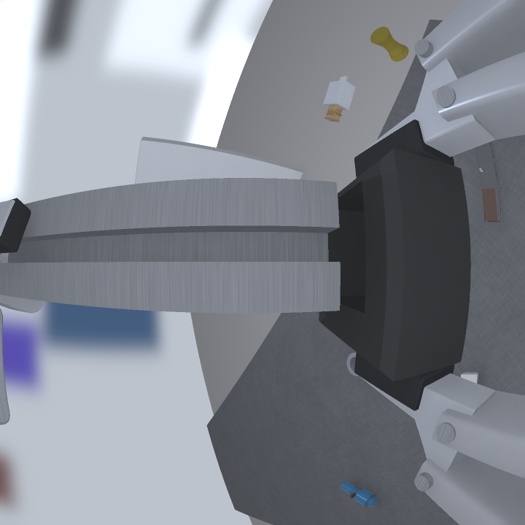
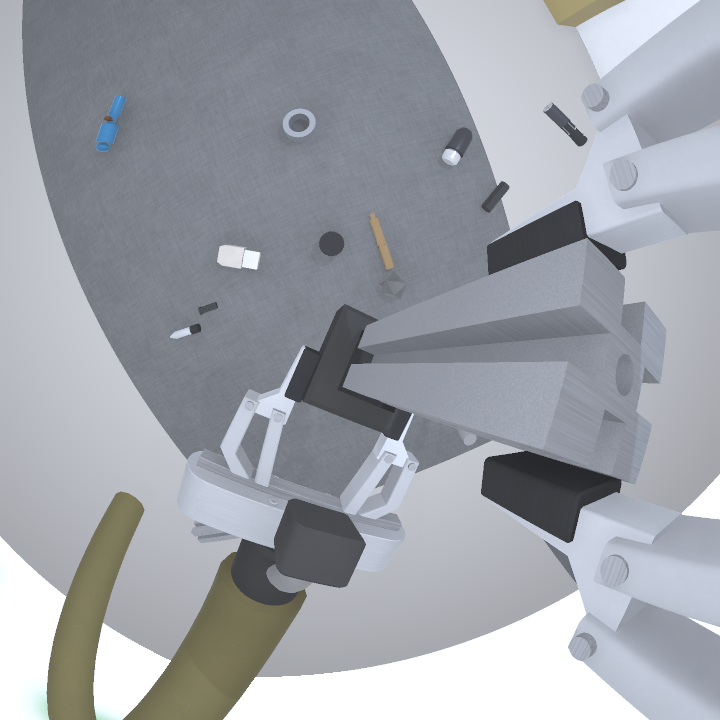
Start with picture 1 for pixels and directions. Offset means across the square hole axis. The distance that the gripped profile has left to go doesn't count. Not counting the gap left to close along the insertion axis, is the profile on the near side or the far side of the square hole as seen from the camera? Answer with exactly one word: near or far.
far
